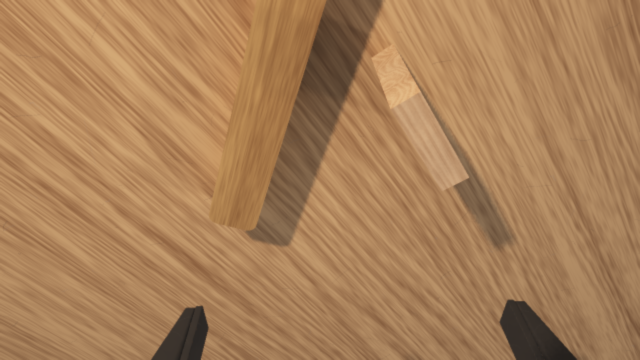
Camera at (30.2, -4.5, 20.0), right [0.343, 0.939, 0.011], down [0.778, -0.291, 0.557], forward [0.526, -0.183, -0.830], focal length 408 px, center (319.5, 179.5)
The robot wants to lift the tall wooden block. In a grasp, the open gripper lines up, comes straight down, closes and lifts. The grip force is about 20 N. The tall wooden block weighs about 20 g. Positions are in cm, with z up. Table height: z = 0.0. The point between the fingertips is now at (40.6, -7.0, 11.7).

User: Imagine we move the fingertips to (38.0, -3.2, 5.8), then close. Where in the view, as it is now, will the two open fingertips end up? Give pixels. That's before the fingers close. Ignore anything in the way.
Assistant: (294, 124) and (536, 119)

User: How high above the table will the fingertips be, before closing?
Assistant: 5.8 cm

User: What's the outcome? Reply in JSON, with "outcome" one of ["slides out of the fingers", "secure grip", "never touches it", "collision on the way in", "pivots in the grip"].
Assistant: {"outcome": "secure grip"}
